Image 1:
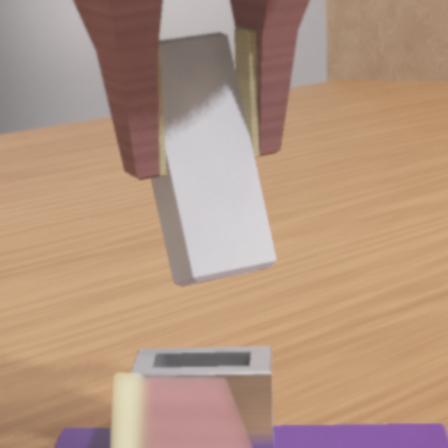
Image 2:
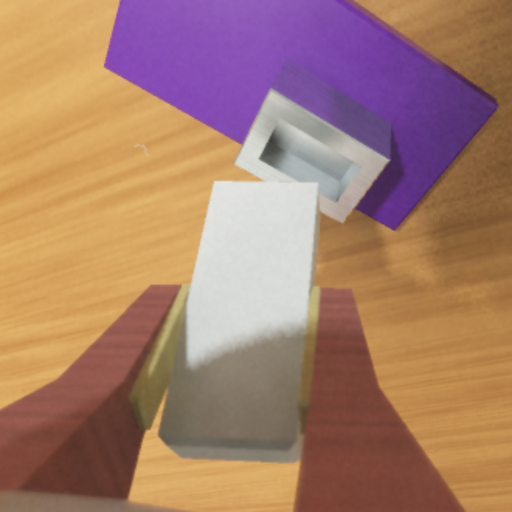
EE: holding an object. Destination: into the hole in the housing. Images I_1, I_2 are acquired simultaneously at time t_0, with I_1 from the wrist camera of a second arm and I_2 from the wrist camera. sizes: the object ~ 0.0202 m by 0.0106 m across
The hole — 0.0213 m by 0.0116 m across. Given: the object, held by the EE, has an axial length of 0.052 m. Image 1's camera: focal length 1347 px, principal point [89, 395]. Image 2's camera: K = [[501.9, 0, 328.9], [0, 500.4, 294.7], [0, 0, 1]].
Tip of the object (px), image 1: [225, 277]
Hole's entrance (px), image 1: [202, 359]
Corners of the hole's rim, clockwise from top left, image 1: [156, 353], [250, 351], [250, 366], [151, 368]
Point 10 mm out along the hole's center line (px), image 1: [200, 315]
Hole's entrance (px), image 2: [309, 162]
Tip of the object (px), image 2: [270, 195]
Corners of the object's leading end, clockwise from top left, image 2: [222, 180], [312, 182], [314, 210], [230, 208]
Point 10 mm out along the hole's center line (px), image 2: [303, 184]
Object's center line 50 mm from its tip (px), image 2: [234, 442]
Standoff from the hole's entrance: 18.1 mm
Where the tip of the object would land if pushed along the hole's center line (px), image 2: [285, 155]
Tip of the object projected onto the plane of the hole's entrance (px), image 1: [228, 357]
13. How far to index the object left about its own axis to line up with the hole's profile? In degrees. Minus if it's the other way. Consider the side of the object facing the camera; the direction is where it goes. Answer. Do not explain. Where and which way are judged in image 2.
-30
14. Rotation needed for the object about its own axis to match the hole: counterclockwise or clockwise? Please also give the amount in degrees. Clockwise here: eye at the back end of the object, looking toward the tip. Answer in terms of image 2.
Clockwise, 30°
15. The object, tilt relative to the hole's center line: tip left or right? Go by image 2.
Left
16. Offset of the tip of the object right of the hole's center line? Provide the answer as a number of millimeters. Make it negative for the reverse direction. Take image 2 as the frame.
-5.9
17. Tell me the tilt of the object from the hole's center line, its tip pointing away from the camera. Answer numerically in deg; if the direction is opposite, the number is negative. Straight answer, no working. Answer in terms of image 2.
-16
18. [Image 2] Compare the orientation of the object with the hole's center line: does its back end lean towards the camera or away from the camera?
Away
